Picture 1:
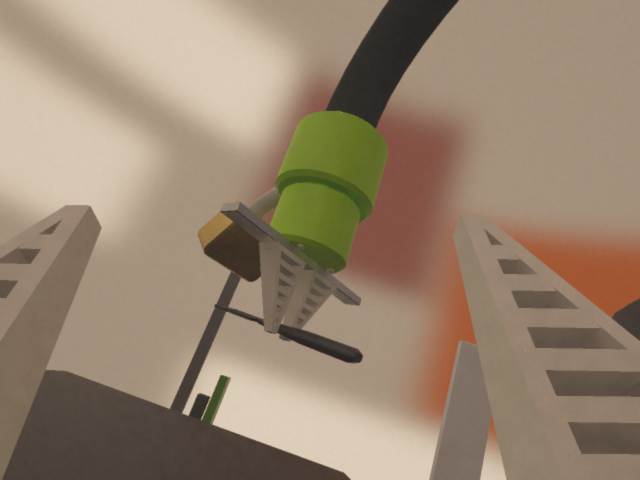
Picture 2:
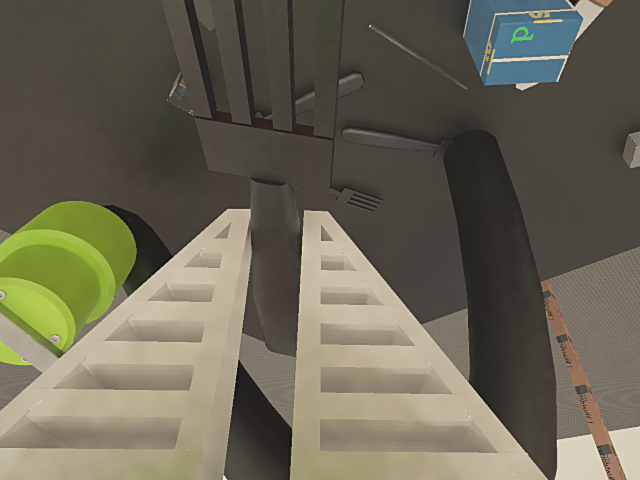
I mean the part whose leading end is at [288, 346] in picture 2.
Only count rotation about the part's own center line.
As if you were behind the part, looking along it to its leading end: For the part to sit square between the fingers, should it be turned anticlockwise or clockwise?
anticlockwise
